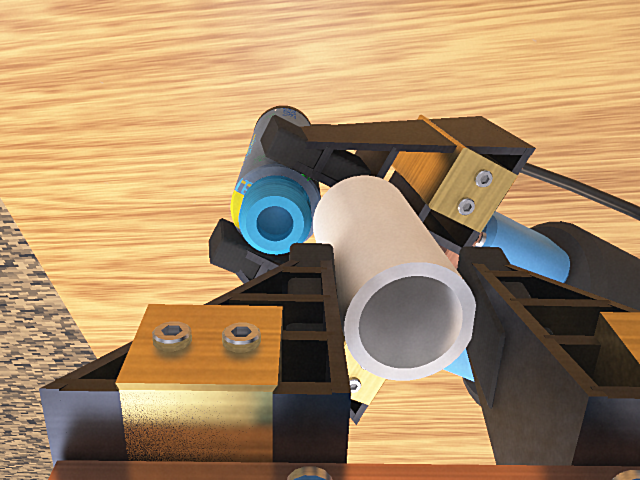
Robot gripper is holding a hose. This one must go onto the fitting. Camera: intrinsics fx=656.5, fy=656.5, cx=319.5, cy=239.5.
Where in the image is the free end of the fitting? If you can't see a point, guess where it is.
(274, 223)

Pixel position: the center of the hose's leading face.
(361, 221)

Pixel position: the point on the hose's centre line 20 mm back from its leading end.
(378, 256)

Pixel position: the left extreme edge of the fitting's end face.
(246, 226)

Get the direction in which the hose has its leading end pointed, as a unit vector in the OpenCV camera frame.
[-0.12, -0.39, 0.91]

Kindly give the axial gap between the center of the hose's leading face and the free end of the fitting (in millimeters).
1.3 mm

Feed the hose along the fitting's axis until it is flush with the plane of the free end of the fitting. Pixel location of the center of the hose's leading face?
(360, 220)

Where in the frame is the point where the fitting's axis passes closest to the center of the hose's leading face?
(274, 225)

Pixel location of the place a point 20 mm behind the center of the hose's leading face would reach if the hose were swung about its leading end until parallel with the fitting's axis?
(370, 251)

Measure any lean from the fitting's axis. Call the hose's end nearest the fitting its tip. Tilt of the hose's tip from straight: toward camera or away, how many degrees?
Toward, 3.8°

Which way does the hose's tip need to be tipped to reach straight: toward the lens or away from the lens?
Away from the lens, by 3.8°.

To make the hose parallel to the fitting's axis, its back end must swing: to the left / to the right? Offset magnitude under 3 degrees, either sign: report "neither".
left

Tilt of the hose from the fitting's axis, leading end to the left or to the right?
left

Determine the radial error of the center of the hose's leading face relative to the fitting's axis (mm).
20.7 mm
